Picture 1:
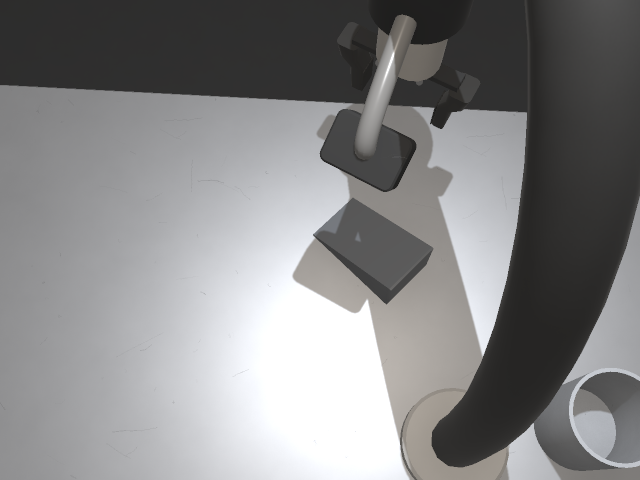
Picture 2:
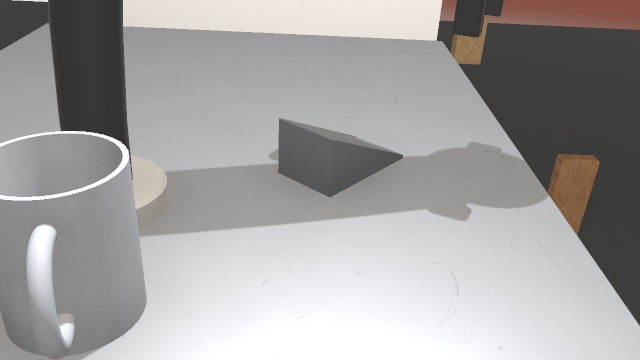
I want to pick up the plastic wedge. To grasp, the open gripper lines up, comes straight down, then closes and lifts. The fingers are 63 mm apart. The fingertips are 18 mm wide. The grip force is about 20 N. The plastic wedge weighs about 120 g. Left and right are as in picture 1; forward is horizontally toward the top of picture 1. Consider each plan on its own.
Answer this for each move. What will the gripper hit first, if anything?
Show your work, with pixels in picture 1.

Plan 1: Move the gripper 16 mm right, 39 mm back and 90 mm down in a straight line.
Path of the gripper's tip: (400, 99) to (408, 188)
Height above the table: 126 mm to 36 mm
Nothing is in the way.
Answer: Nothing

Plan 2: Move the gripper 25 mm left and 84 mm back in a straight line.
Path of the gripper's tip: (400, 99) to (372, 191)
Height above the table: 126 mm to 126 mm
Nothing is in the way.
Answer: Nothing

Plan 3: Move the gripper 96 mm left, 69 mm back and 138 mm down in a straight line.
Path of the gripper's tip: (400, 99) to (291, 237)
Height above the table: 126 mm to -12 mm
After 145 mm, a finger hits the plastic wedge at (346, 239).
Answer: The plastic wedge

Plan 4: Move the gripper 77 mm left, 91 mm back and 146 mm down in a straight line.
Path of the gripper's tip: (400, 99) to (310, 260)
Height above the table: 126 mm to -20 mm
After 129 mm, a finger hits the plastic wedge at (371, 242).
Answer: The plastic wedge

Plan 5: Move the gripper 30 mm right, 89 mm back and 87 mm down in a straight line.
Path of the gripper's tip: (400, 99) to (427, 237)
Height above the table: 126 mm to 39 mm
Nothing is in the way.
Answer: Nothing
